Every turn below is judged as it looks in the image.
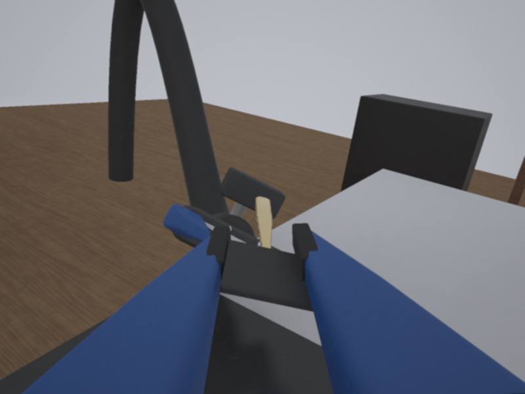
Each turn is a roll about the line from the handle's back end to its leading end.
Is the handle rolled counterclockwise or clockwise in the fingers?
clockwise
